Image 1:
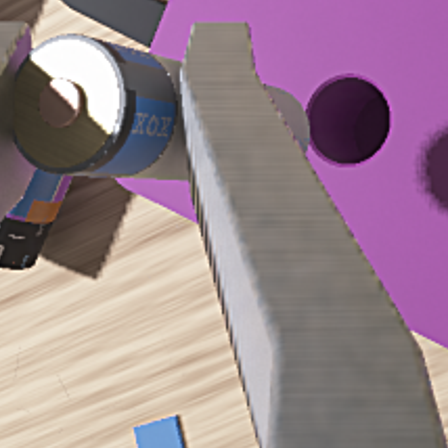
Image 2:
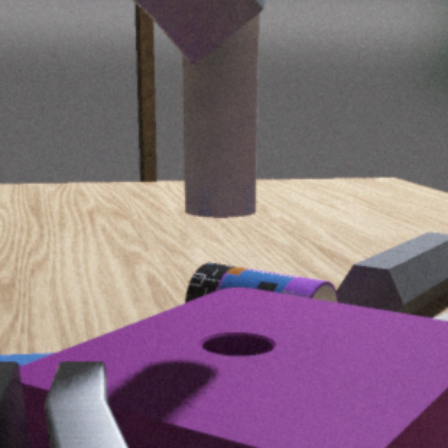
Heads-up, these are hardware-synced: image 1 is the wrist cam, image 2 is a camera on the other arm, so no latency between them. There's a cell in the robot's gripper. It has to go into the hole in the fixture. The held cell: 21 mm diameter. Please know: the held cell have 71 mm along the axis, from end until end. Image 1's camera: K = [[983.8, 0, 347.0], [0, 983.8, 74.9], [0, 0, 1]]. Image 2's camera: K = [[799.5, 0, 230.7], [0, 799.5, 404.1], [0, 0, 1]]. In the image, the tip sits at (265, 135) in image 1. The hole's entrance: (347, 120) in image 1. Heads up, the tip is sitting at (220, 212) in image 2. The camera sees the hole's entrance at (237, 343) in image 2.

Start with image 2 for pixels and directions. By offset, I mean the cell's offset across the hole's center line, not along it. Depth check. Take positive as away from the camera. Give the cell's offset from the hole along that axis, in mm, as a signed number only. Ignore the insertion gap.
+5.6
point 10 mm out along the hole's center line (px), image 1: (333, 116)
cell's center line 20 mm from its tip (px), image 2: (220, 141)
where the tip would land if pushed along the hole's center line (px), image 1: (330, 146)

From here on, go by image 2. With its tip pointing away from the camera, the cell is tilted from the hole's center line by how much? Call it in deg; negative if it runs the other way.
-0.3
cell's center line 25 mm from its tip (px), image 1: (209, 126)

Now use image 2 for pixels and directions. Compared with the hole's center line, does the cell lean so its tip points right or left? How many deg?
0.5 degrees right
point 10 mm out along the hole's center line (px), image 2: (238, 312)

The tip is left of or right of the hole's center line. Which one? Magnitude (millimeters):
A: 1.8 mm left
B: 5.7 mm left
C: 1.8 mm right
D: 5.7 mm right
B
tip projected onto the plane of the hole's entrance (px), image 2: (219, 337)
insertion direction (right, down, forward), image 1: [0.34, 0.13, 0.93]
